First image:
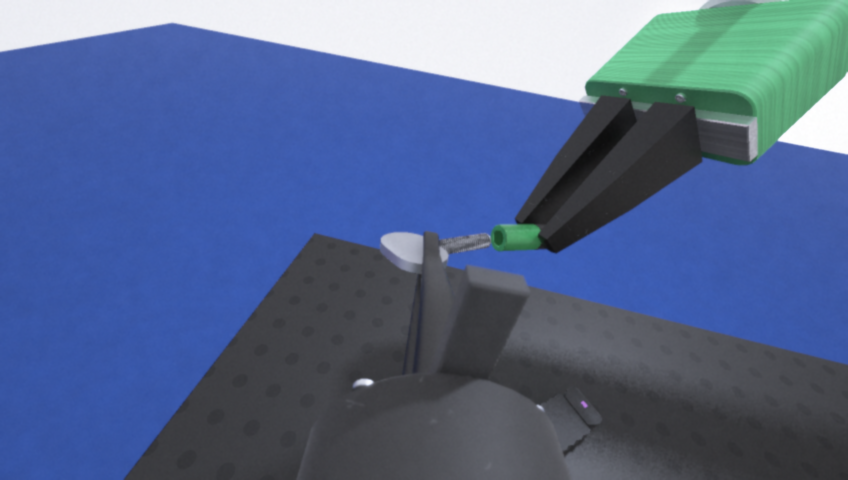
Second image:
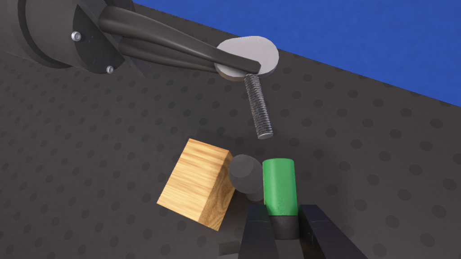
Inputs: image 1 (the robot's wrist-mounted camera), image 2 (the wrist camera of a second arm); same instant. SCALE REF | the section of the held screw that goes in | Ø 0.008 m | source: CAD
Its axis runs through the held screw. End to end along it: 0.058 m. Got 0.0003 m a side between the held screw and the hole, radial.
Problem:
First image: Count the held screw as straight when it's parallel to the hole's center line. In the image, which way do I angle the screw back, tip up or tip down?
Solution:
Tip down
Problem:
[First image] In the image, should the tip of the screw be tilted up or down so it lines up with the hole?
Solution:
down
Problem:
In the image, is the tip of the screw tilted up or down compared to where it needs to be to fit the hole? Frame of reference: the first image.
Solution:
up
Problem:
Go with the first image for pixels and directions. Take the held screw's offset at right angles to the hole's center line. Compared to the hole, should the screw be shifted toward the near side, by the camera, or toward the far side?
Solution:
Toward the far side, 5.6 mm.
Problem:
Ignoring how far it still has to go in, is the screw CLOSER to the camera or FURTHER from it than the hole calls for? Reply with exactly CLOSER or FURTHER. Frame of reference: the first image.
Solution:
CLOSER
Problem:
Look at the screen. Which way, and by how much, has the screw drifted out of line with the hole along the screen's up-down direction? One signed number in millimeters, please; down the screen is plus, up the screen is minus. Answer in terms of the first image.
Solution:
+1.2 mm
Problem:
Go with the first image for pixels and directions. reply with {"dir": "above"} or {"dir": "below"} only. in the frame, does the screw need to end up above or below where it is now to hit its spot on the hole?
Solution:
{"dir": "above"}
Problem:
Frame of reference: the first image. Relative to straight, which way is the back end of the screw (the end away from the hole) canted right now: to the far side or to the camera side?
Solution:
Camera side
